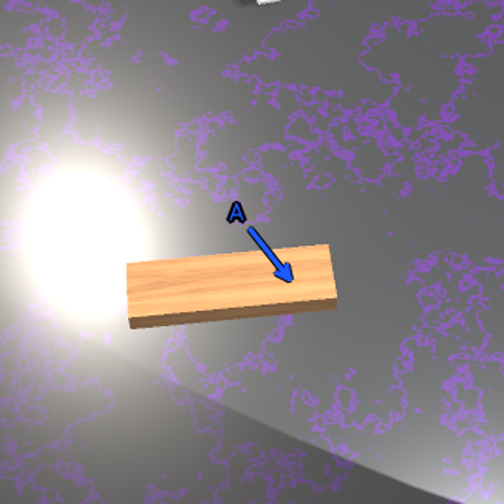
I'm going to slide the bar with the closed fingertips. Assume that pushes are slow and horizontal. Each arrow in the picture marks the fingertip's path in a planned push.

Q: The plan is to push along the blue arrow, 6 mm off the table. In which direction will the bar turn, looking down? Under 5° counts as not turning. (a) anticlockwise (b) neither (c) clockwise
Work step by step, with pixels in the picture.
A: The push goes from (250, 229) to (289, 278).
In the picture, it goes mostly down.
The center of mass is at (230, 286).
The push's line passes right of the center of mass.
Pushing down, right of the center of mass, turns it clockwise.
Answer: c
